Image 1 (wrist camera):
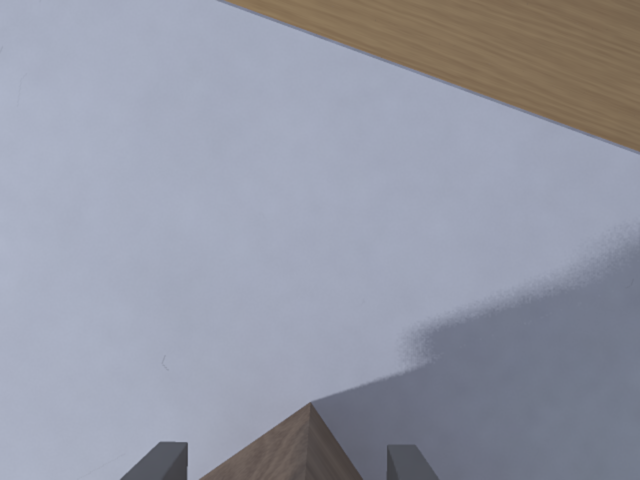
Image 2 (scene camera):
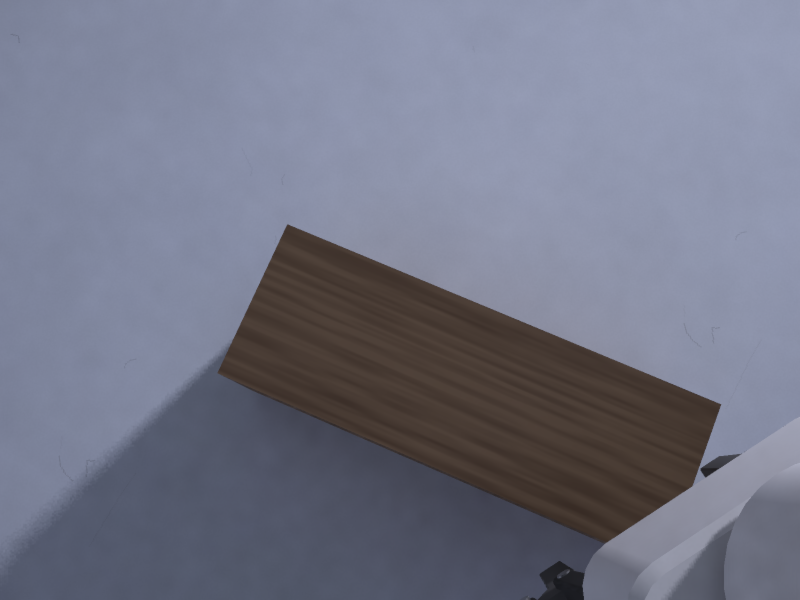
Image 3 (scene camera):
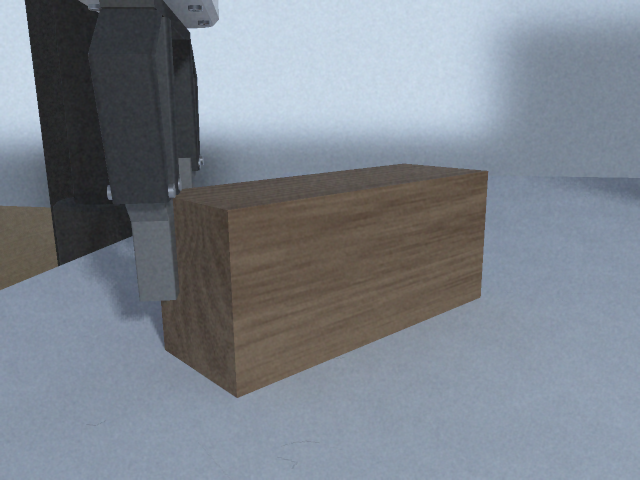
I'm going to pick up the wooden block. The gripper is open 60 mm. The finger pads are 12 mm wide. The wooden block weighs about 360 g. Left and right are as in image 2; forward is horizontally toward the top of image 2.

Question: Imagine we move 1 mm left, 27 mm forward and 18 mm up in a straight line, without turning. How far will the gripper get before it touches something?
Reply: About 16 mm
